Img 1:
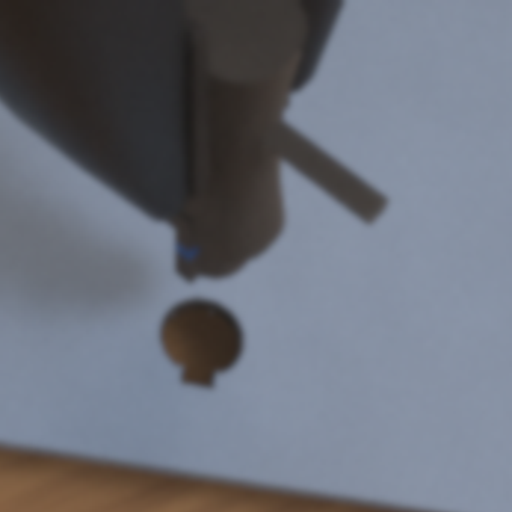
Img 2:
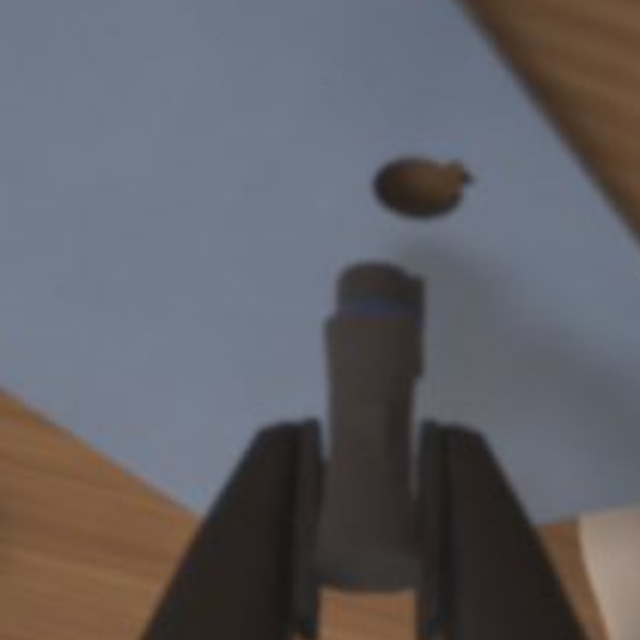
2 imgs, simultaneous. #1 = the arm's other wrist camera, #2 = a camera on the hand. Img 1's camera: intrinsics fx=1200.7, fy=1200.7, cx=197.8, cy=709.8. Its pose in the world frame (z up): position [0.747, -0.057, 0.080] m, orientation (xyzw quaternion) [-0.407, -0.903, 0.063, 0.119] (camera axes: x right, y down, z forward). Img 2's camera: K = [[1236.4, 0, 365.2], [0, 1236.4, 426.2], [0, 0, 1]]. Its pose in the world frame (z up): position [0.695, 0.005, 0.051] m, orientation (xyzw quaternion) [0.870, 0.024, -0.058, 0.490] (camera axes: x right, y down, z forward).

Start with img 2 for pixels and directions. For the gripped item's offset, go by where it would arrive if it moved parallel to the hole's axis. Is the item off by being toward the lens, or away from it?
Away from the lens, 3.2 mm.

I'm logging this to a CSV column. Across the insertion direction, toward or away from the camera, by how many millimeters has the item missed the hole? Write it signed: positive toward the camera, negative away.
-3.2

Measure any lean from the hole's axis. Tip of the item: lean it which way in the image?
Right

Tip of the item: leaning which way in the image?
Left

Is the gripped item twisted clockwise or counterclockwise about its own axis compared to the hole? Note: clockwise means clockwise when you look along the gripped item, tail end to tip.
Clockwise

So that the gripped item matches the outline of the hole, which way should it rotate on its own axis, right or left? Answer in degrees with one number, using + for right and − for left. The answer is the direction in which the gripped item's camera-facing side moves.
-36

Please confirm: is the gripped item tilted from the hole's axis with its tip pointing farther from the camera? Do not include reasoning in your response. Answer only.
No

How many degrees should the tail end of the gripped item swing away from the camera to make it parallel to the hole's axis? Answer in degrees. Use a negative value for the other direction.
-7
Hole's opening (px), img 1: [202, 337]
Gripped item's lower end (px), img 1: [215, 247]
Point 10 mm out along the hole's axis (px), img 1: [220, 281]
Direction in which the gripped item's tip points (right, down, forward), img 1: [0.00, 0.22, 0.97]
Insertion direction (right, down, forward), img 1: [-0.16, 0.21, 0.96]
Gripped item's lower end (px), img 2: [374, 280]
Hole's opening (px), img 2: [417, 189]
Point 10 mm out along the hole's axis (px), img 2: [406, 273]
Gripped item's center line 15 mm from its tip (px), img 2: [370, 428]
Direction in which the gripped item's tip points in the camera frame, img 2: [0.02, -0.91, 0.40]
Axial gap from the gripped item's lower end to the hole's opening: 8.8 mm
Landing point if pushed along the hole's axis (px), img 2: [385, 207]
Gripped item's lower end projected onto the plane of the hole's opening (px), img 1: [200, 298]
